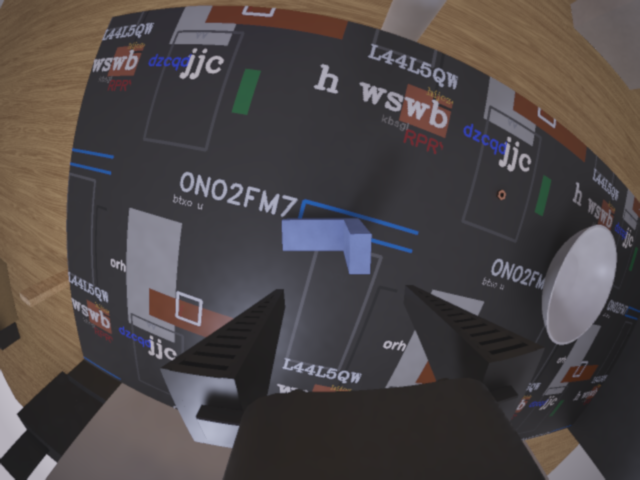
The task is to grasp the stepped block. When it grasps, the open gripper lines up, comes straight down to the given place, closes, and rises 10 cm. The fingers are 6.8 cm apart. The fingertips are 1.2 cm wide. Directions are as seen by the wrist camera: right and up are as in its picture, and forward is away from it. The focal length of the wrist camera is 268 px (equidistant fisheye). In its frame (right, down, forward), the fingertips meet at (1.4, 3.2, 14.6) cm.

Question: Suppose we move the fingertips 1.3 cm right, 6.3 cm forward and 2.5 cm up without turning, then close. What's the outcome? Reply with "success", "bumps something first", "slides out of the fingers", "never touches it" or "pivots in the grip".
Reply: success

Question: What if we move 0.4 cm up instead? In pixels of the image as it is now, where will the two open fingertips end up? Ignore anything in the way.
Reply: (284, 290) and (404, 286)

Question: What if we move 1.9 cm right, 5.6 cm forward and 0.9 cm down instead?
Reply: (318, 294) and (404, 291)

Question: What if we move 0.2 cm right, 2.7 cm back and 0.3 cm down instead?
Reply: (282, 317) and (425, 311)

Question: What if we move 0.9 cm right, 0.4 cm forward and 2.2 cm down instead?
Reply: (301, 332) and (413, 327)
